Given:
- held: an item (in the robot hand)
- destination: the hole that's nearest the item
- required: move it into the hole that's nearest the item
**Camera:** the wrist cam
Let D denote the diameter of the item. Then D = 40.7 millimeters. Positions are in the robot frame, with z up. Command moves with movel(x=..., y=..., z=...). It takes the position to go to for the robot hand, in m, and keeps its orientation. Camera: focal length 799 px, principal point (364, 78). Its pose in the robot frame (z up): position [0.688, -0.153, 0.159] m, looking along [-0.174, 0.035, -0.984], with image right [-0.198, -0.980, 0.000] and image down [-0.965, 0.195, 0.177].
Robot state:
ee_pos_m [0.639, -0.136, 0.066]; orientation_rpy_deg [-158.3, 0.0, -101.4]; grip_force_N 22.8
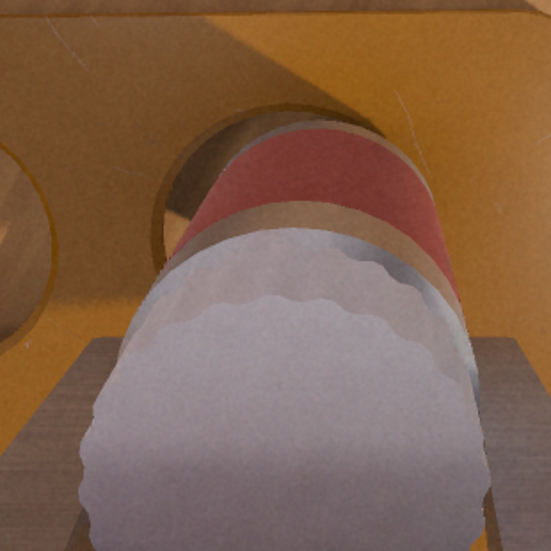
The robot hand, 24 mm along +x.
movel(x=0.663, y=-0.136, z=0.066)
